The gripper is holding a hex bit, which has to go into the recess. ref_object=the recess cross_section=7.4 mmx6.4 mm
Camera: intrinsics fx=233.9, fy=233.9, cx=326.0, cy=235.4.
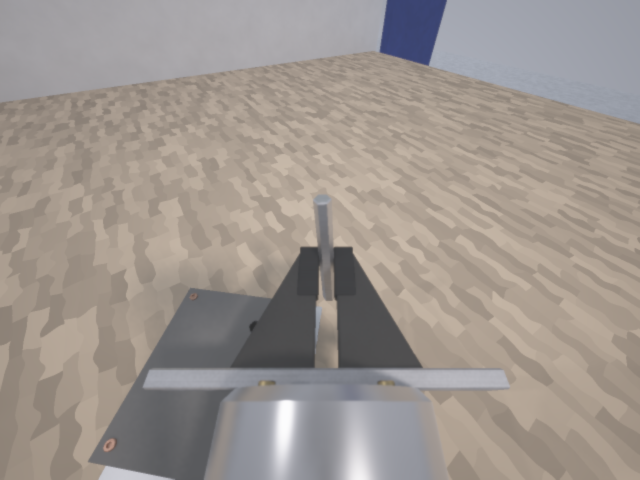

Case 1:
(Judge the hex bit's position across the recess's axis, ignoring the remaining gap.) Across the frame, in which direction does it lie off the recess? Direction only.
right

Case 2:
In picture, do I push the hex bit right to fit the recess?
No

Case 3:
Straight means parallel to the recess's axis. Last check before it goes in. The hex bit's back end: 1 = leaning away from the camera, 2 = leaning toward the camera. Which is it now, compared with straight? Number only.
1

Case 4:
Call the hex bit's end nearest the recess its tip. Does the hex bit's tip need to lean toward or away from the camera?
It needs to lean away from the camera.

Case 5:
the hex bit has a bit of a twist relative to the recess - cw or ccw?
ccw

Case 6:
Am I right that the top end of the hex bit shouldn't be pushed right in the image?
No

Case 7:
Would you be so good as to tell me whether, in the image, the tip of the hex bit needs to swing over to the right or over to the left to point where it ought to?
It needs to swing 2° over to the left.

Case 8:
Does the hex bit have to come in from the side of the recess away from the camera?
Yes

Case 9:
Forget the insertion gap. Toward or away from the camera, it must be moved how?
Toward the camera

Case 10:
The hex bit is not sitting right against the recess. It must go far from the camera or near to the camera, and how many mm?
Near to the camera, by 6 mm.
